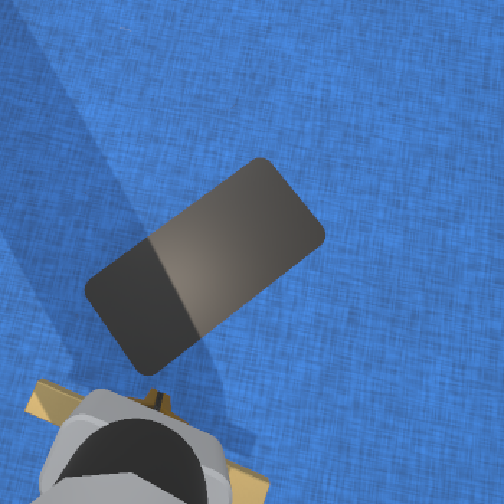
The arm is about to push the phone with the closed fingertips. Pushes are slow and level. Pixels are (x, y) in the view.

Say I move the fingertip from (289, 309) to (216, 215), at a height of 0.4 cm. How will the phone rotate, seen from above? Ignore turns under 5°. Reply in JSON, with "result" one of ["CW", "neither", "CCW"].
{"result": "CCW"}

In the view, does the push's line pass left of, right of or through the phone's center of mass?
Right of it

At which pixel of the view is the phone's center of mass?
(206, 261)

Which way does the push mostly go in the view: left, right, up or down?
up
